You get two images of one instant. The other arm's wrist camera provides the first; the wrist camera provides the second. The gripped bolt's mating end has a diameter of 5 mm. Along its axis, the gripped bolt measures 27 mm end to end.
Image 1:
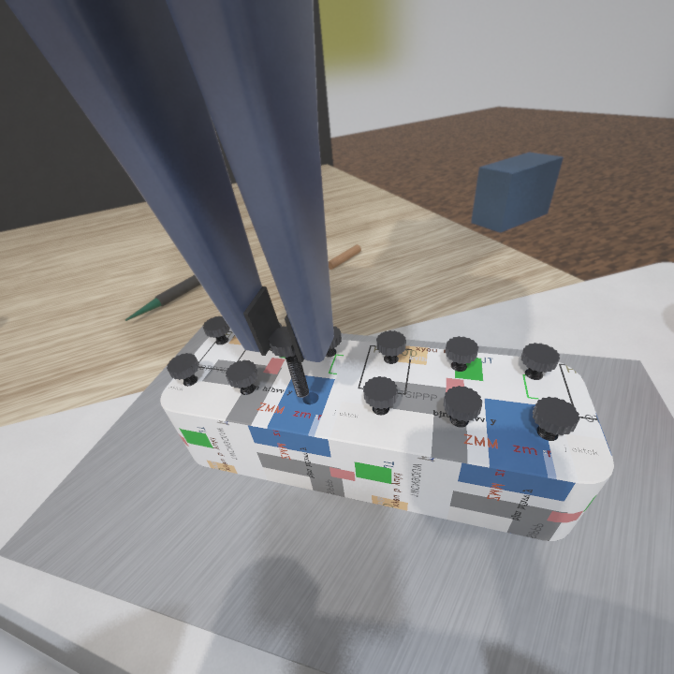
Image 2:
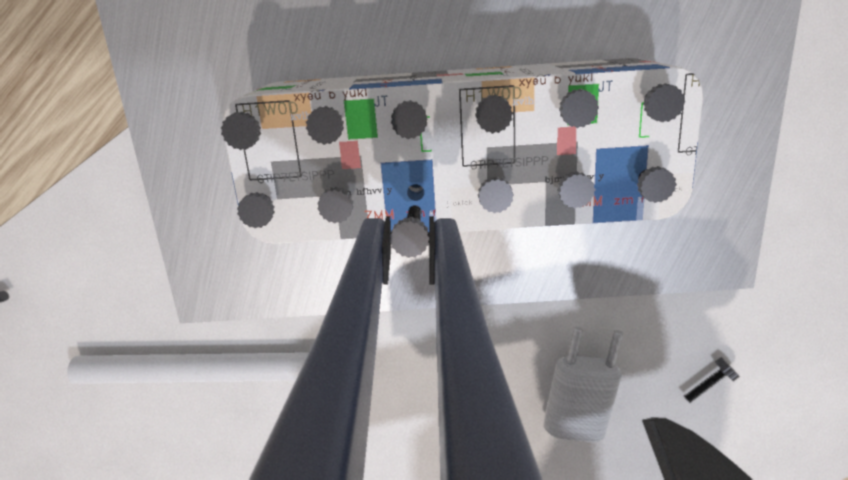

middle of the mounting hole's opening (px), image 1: (310, 398)
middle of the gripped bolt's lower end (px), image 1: (302, 392)
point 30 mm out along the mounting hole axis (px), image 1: (298, 338)
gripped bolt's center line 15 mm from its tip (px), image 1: (294, 362)
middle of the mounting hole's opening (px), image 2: (415, 192)
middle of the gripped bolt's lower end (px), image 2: (415, 211)
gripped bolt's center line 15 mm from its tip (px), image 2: (412, 226)
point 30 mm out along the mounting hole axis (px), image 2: (414, 221)
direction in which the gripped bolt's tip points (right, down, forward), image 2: [0.04, -0.37, 0.93]
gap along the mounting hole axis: 8 mm
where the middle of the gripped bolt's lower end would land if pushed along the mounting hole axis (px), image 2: (415, 204)
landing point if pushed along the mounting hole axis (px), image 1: (305, 406)

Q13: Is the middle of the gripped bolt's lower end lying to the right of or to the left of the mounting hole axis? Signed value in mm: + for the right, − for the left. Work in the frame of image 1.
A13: -2

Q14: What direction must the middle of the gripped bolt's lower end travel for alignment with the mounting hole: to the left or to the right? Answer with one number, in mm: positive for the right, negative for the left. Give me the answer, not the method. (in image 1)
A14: 2

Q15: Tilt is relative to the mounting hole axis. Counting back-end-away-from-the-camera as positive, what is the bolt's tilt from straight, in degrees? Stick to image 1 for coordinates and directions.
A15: 2 degrees

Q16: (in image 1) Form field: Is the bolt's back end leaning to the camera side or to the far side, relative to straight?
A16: The back end leans 2° to the far side.

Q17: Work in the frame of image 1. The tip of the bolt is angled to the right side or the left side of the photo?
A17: It is angled to the right side.

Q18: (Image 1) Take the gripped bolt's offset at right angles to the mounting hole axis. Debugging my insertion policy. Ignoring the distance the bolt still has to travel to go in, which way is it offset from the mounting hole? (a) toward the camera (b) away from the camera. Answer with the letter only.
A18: a

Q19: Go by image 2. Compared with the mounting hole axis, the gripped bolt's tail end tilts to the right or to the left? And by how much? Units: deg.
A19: left, 3 degrees

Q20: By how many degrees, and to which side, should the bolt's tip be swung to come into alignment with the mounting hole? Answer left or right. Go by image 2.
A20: 3 degrees, left

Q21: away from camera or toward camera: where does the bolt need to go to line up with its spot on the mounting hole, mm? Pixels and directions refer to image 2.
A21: toward camera, 4 mm
